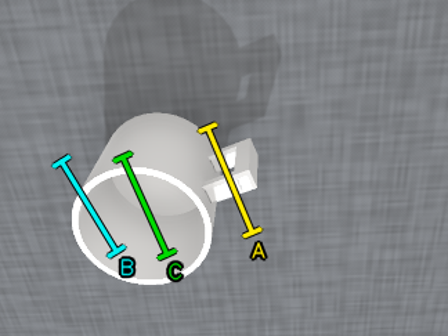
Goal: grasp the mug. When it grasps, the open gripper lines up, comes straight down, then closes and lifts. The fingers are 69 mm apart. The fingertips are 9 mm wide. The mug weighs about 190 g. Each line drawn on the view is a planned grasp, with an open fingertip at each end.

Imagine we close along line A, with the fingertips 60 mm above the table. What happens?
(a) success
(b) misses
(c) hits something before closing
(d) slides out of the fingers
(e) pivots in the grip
a
